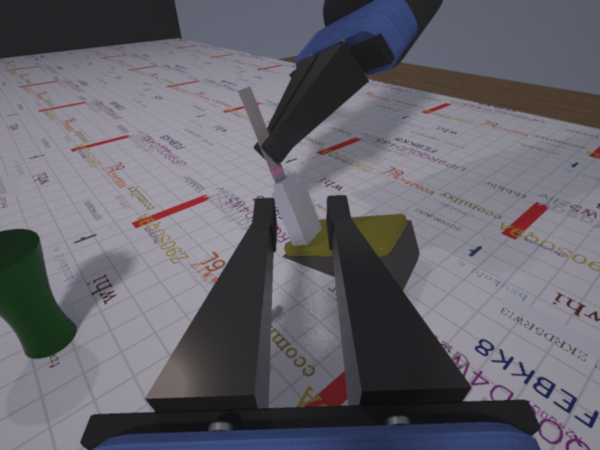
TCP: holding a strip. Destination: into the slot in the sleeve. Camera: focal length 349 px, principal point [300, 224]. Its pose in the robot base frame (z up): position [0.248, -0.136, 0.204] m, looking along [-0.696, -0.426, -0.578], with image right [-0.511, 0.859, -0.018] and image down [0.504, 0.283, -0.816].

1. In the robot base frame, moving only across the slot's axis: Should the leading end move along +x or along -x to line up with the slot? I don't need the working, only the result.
-x
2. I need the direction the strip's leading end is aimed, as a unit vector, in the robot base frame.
[0.00, 0.38, -0.93]
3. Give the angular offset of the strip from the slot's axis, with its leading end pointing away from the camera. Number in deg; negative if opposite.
0
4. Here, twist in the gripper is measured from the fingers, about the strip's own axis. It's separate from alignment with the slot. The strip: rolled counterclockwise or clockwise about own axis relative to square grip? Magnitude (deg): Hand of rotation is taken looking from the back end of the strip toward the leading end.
Hard to tell from this view: probably between 8° counterclockwise and 37° counterclockwise. A closer look or another angle would help.
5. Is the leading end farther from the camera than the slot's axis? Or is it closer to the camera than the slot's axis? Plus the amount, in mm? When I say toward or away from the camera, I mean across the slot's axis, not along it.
Hard to tell from this view: somewhere between 6 mm closer and 5 mm farther. I'd look again from closer, or from another side.
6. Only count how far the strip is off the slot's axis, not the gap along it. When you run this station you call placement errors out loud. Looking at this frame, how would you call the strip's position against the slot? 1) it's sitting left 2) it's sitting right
1
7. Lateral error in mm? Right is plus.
-3 mm
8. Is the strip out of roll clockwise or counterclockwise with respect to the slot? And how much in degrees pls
Can't tell exactly from this view: somewhere between 11° clockwise and 18° counterclockwise. I'd look again from closer, or from another side.
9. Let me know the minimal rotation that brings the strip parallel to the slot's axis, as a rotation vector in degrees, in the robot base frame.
[0, 0, 0]
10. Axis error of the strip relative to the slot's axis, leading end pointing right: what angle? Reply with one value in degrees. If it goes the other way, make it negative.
0
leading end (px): [280, 180]
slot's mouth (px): [284, 178]
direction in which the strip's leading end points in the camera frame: [0.34, 0.86, 0.37]
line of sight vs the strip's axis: 76°
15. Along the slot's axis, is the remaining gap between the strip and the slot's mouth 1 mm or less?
yes
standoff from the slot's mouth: 0 mm
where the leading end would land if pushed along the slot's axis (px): [280, 180]
